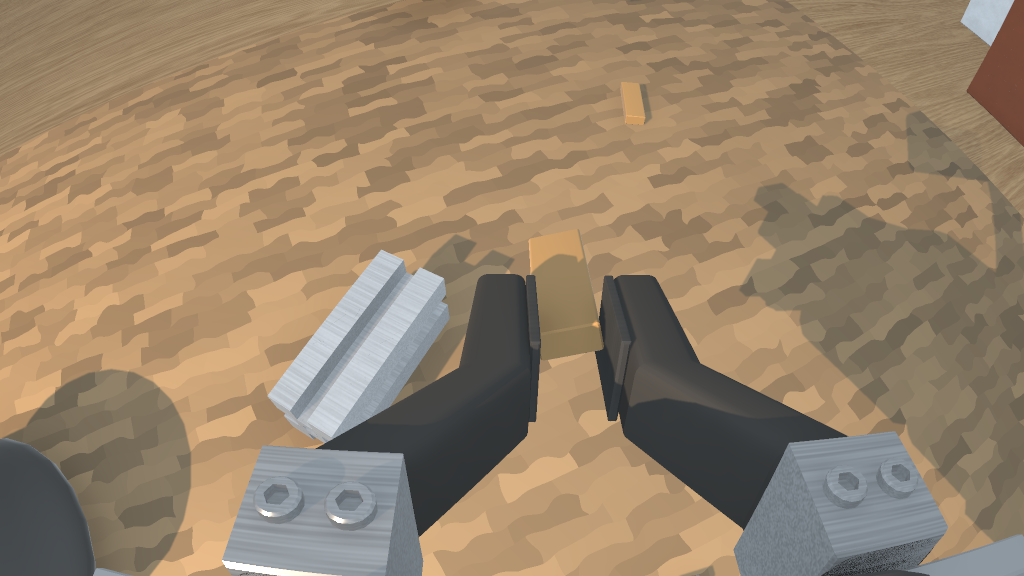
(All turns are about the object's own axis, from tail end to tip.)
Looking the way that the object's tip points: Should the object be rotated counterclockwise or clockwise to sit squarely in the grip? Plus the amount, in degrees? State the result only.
clockwise, 14°
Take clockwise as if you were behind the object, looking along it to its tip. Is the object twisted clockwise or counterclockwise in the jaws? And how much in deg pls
counterclockwise, 14°
